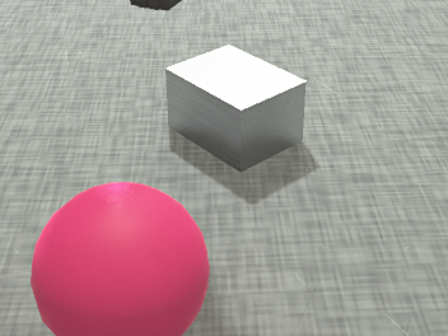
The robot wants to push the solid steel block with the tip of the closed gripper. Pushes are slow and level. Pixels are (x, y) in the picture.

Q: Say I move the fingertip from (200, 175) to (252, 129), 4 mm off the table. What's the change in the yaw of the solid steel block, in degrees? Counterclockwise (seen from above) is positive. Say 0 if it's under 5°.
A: 31
